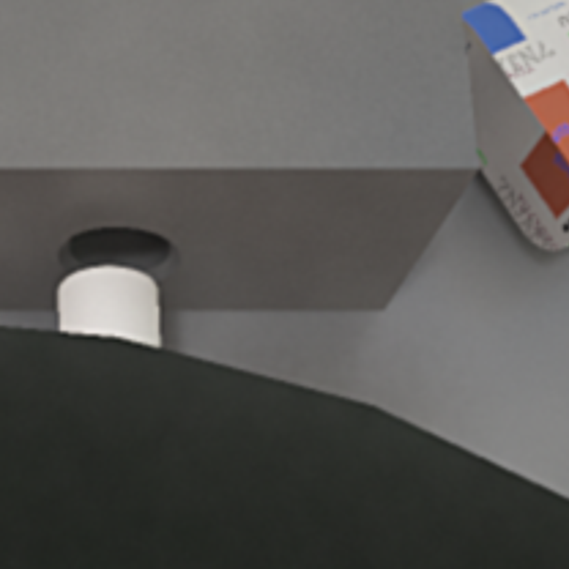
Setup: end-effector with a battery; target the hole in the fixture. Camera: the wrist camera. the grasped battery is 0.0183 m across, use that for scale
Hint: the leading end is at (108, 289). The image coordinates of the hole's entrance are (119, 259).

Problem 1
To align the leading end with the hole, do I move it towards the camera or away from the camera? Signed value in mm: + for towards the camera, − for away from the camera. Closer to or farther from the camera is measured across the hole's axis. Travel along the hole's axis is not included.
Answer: 0.4
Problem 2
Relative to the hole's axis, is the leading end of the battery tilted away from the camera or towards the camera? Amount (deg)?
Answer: Away, 2 degrees
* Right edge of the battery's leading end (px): (156, 289)
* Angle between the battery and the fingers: 63 degrees
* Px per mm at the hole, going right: 5.3
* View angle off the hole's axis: 62 degrees
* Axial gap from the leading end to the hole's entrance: 6.2 mm
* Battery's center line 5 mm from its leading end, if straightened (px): (107, 314)
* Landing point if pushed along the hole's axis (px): (108, 259)
